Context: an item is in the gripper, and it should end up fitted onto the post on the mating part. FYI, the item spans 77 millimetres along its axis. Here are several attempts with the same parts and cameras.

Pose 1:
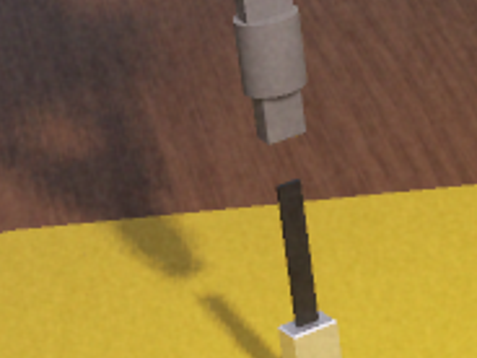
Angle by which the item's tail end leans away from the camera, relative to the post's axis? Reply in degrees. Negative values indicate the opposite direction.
0.0

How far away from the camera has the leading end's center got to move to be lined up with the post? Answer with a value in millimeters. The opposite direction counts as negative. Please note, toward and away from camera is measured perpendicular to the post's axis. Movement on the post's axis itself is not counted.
0
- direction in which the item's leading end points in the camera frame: [0.05, 0.87, 0.49]
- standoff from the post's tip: 15 mm

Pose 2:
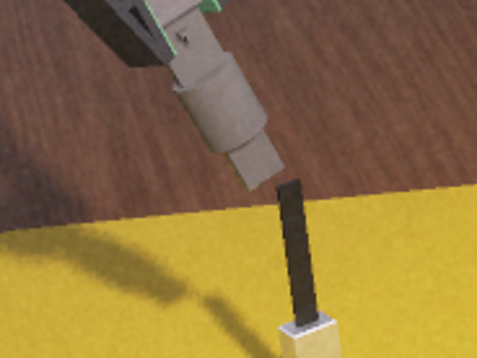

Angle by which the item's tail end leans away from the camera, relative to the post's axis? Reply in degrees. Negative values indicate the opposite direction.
-2.2

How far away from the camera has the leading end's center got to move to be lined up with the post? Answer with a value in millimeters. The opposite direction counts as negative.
3
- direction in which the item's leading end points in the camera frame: [0.38, 0.76, 0.53]
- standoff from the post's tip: 5 mm

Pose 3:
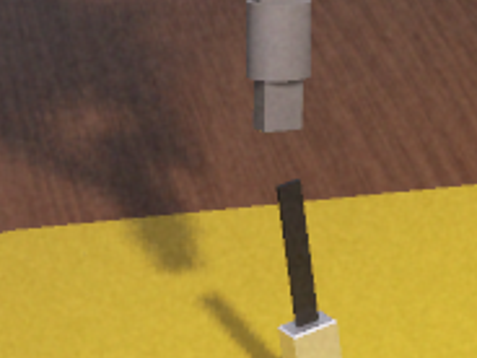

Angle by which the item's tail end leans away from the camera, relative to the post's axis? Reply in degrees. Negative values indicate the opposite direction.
11.6

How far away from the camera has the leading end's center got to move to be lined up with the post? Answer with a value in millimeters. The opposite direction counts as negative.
-2
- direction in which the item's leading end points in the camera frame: [-0.05, 0.96, 0.28]
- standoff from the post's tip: 17 mm

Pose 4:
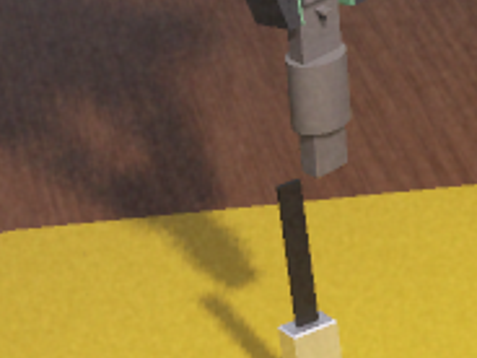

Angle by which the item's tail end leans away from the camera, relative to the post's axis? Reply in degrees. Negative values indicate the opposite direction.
-4.2

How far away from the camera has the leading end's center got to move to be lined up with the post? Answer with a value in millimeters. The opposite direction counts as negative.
-5
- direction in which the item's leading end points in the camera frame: [0.00, 0.84, 0.54]
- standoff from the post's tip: 1 mm

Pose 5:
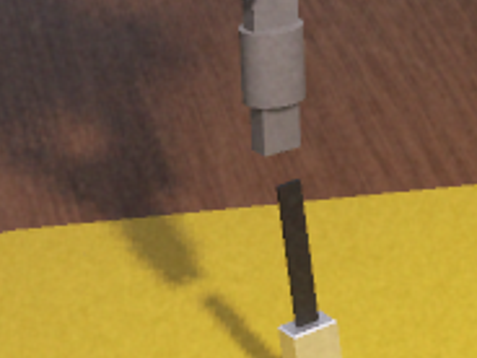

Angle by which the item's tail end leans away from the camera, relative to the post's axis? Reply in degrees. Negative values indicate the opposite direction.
2.9

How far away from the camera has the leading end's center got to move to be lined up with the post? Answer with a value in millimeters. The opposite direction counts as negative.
0
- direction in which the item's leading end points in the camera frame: [-0.02, 0.90, 0.43]
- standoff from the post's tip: 12 mm

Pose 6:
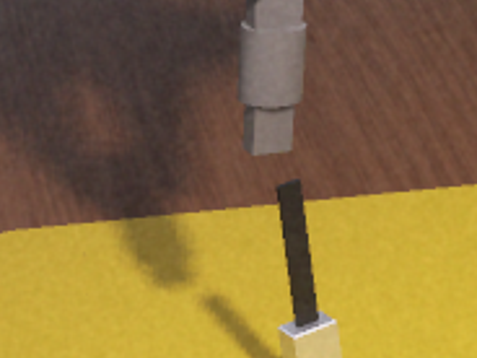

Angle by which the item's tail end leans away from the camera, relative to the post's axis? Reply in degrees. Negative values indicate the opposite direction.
5.0

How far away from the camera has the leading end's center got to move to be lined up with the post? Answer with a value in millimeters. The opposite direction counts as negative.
3
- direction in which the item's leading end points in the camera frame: [-0.11, 0.92, 0.38]
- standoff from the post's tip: 12 mm

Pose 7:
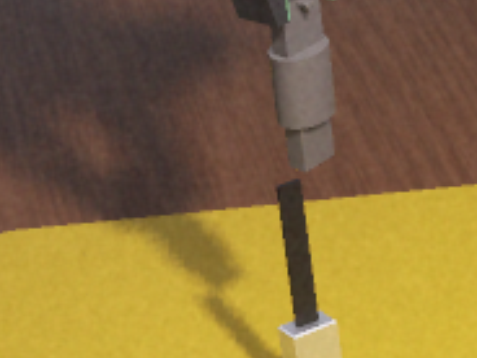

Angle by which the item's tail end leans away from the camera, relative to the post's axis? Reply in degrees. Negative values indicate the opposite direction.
-4.5

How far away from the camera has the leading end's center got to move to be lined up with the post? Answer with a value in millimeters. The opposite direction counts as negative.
-4
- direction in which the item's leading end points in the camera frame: [0.03, 0.83, 0.55]
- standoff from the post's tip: 4 mm

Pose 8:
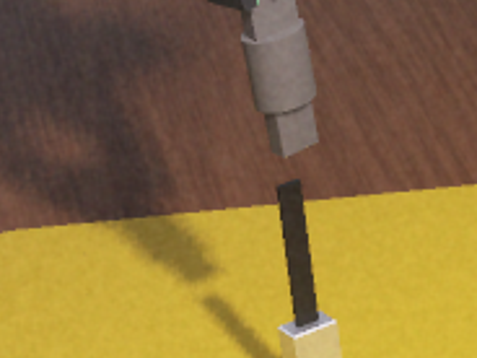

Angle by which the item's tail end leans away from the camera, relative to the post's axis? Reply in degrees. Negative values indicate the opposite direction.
-1.5

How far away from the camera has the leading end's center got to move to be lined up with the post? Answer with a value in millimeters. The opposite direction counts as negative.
-2
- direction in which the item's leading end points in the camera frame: [0.10, 0.85, 0.51]
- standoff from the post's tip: 10 mm
